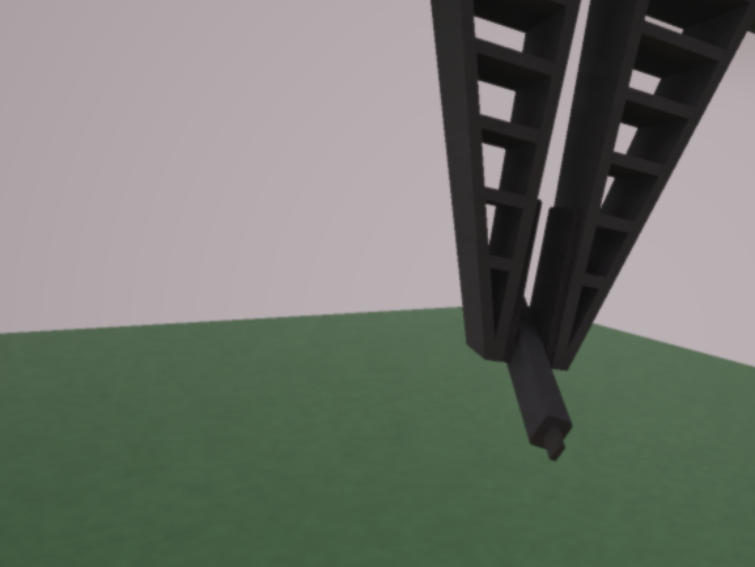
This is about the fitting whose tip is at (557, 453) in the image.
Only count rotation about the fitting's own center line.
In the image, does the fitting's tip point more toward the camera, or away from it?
toward

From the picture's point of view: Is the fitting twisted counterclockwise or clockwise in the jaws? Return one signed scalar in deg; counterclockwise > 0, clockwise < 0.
-13
